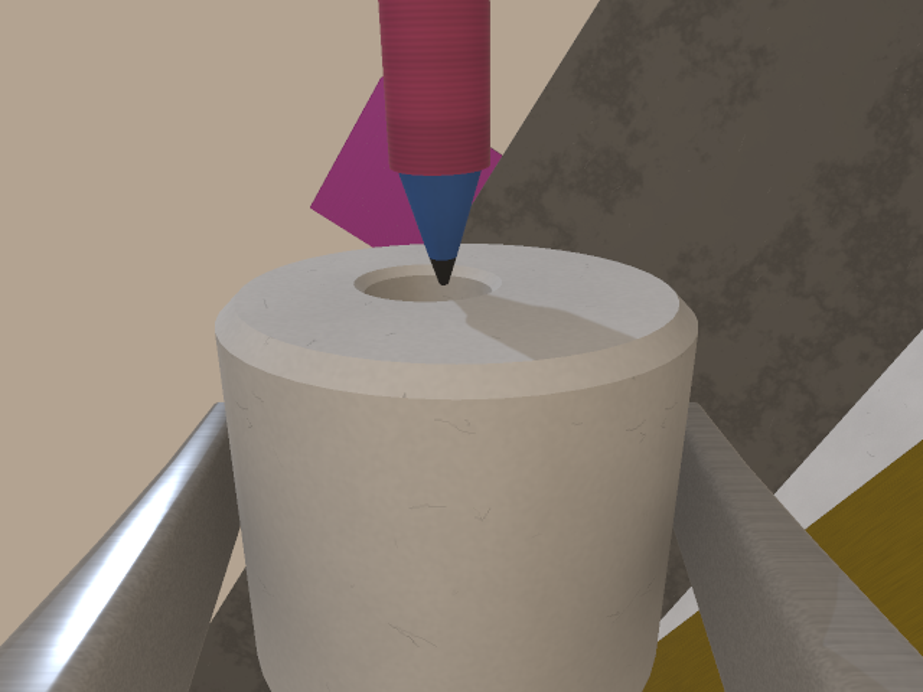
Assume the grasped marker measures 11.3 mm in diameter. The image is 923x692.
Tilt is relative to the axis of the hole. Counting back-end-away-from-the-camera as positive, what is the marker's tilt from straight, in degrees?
-5 degrees
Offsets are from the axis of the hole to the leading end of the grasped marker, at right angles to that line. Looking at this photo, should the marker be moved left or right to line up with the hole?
It should be moved left.
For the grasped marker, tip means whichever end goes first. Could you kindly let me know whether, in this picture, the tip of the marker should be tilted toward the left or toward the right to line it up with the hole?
The tip should be tilted toward the left.
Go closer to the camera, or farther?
Farther.
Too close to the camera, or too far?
Too close.
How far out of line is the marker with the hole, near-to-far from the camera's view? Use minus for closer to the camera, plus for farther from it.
-2.0 mm
